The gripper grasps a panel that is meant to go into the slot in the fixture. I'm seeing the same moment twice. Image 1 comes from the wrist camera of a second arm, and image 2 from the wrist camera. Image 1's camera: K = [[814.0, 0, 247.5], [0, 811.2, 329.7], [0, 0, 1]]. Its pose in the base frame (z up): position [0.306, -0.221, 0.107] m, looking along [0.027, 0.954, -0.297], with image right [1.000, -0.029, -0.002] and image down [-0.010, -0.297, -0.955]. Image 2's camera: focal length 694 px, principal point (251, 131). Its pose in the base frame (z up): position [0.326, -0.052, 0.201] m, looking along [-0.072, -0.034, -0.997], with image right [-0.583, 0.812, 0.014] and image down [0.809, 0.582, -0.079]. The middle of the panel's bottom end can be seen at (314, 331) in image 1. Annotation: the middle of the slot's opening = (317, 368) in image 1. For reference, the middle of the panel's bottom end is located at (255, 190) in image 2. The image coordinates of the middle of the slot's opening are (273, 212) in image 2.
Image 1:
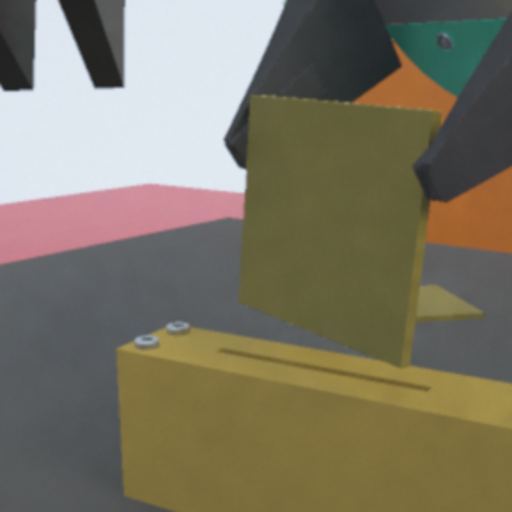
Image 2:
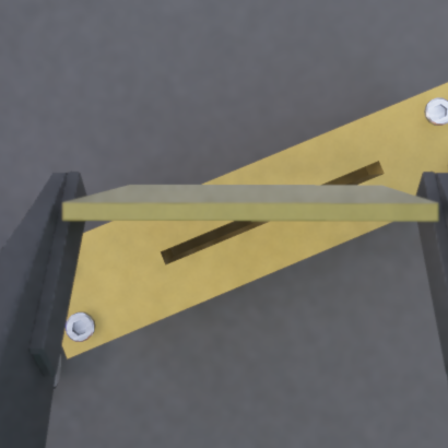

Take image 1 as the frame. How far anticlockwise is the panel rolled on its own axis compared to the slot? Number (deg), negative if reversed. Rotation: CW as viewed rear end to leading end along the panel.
-22

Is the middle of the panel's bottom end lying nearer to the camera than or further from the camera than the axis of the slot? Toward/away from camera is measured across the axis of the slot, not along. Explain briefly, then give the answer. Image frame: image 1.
Leading end at (314, 331), slot at (317, 368)
Gap along the axis ≈ 11.1 mm
Pushed straight in, it lands at (313, 378)
Its miss has a component of 9.9 px nearer to the camera
Scale that way ≈ 1.5 px/mm
Offset = 9.9 / 1.5 = 6.6 mm
Answer: nearer

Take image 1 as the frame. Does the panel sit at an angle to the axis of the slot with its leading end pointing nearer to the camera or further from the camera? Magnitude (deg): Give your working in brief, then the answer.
If it were straight, the panel would be seen about 73° from end-on
It's seen about 73° from end-on
Its rear end leans 73 - 73 = 0°
Answer: 0°

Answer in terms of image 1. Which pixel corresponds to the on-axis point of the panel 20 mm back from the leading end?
(322, 242)

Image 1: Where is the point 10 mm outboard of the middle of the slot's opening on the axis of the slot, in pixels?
(318, 327)

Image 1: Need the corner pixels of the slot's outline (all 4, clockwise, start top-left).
(215, 351), (222, 348), (432, 387), (427, 392)

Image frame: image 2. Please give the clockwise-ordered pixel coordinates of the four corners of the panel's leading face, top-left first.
(130, 184), (381, 184), (381, 197), (129, 196)

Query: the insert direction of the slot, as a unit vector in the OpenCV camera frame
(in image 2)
[-0.01, 0.08, 1.00]

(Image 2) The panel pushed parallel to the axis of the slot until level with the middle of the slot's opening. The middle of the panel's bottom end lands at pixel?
(254, 190)

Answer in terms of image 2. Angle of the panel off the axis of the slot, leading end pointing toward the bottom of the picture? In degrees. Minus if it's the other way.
-3

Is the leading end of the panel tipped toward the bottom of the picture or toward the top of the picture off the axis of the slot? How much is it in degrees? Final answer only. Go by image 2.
3° up
